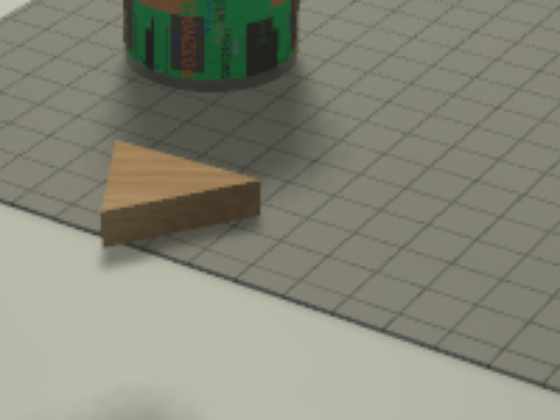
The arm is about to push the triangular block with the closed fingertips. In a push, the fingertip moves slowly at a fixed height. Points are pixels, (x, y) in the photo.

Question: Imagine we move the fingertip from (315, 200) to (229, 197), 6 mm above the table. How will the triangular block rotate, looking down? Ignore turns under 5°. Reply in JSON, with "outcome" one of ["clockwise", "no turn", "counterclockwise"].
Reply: {"outcome": "no turn"}

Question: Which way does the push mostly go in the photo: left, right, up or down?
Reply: left
